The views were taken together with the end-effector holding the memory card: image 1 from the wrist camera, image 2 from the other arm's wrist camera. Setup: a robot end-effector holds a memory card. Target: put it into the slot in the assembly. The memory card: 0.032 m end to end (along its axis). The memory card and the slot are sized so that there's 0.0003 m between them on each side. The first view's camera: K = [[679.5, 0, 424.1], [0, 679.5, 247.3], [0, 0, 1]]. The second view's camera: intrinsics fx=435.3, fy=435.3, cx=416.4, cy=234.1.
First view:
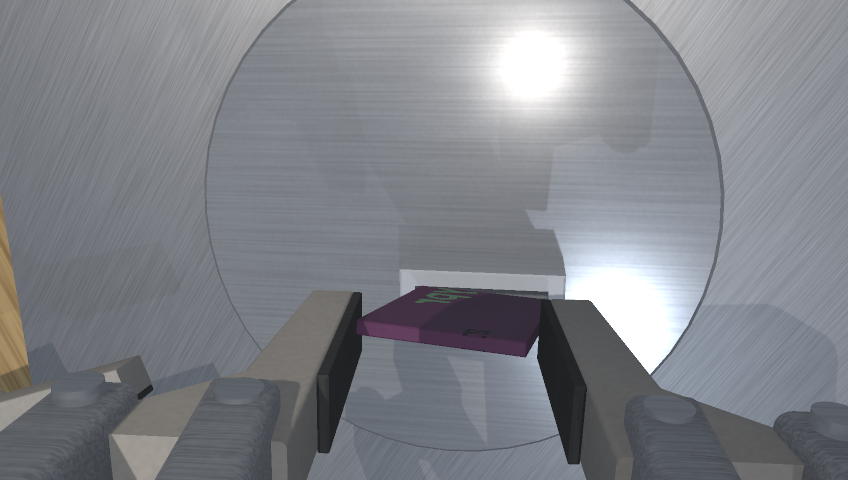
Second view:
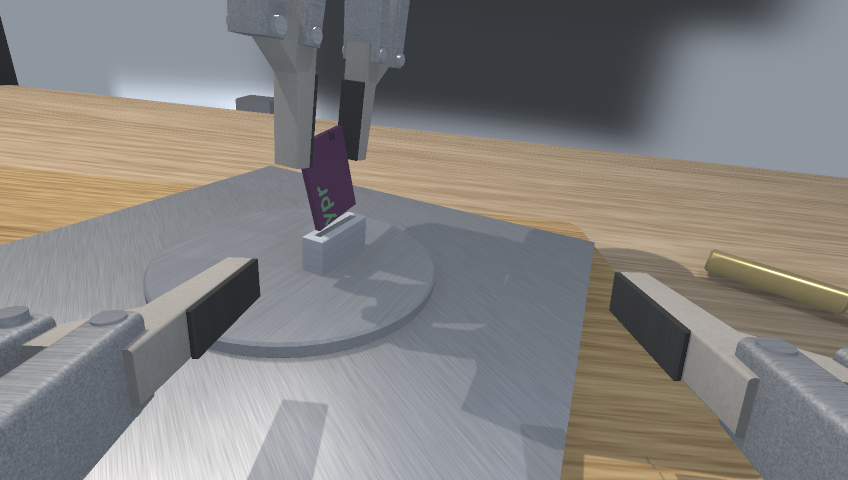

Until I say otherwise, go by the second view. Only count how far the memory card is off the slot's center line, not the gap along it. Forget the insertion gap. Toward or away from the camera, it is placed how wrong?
Too far away from the camera

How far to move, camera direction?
1.3 mm toward the camera.

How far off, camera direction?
1.3 mm too far from the camera.

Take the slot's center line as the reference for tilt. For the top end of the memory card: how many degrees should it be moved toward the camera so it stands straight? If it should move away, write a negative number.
-2°

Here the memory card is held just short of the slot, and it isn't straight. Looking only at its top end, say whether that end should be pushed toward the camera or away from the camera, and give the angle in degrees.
Away from the camera, 2°

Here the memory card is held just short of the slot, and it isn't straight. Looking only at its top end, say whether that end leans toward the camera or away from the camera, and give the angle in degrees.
Toward the camera, 2°

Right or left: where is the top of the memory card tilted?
left

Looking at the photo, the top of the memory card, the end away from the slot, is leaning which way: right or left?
left

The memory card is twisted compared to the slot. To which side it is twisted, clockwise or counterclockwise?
Clockwise

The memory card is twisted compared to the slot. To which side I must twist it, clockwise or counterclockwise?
Counterclockwise

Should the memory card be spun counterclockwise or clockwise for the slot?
Counterclockwise
